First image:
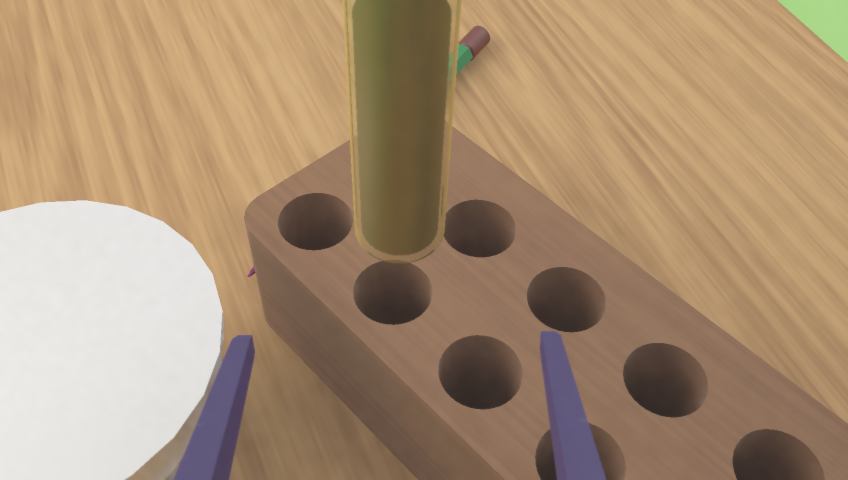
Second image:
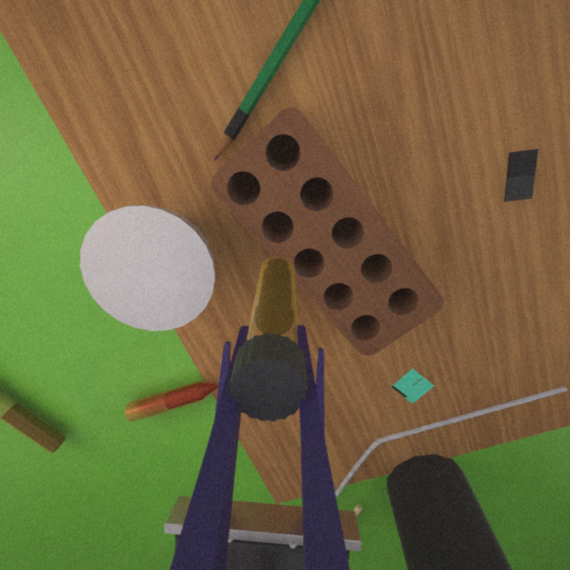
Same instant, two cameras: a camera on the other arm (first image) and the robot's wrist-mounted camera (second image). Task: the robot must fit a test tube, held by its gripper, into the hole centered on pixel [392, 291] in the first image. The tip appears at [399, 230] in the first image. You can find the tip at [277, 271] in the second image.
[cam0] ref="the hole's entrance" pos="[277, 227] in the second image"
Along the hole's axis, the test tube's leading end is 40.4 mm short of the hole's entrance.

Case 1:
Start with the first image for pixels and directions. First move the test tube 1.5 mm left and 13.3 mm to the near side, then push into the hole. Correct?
Not yet. That move goes the wrong way. Shift the test tube 1.5 mm left and 13.3 mm to the far side. Then slide it straight in.
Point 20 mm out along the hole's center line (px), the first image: [392, 241]
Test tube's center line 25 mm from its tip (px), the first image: [400, 144]
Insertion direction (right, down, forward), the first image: [-0.03, 0.62, 0.78]
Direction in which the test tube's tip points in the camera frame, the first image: [-0.03, 0.62, 0.78]
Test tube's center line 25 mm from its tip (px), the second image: [276, 290]
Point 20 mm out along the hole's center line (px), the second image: [276, 236]
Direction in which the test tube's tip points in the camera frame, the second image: [0.01, -0.39, 0.92]
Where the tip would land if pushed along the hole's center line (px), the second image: [279, 248]
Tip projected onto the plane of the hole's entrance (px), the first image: [398, 336]
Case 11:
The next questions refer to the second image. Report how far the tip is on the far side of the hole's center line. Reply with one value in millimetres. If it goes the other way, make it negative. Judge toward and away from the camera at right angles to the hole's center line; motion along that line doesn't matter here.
13.2
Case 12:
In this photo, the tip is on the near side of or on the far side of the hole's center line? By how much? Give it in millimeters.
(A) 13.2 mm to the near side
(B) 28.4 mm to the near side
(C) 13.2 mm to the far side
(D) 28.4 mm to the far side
C
